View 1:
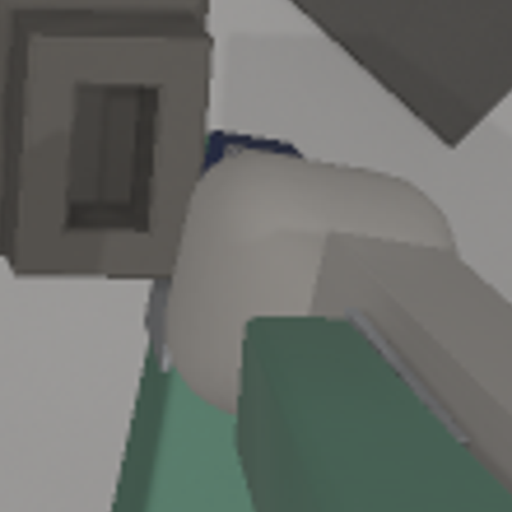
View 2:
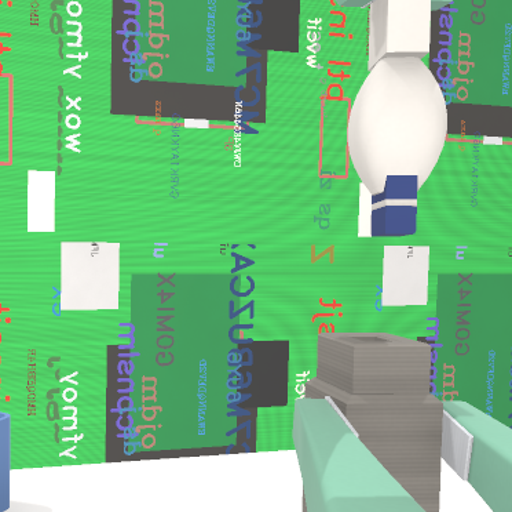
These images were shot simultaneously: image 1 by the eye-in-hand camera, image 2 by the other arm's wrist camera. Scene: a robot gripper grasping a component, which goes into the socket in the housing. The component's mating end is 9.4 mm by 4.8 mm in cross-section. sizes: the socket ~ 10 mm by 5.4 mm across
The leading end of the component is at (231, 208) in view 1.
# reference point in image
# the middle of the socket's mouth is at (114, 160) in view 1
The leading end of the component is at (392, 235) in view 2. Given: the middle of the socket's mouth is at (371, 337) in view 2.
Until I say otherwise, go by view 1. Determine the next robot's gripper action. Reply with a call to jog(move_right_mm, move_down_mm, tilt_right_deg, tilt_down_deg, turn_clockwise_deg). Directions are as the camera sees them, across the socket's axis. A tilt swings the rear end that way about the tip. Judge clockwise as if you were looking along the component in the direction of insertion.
jog(-3.9, 2.1, -1, 3, -9)
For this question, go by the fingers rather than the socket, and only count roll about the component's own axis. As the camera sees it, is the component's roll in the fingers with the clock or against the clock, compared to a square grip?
with the clock
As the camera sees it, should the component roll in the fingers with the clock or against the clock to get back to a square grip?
against the clock
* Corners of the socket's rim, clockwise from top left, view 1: (78, 87), (160, 88), (149, 233), (68, 231)
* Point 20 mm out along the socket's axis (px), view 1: (175, 258)
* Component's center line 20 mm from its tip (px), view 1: (320, 306)
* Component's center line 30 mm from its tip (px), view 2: (397, 49)
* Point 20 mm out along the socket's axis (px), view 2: (375, 214)
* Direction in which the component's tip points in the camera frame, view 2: [-0.01, 1.00, 0.04]
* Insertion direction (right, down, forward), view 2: [0.00, 1.00, 0.08]
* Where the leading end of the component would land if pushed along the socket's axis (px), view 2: (389, 336)
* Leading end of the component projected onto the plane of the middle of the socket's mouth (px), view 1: (175, 131)
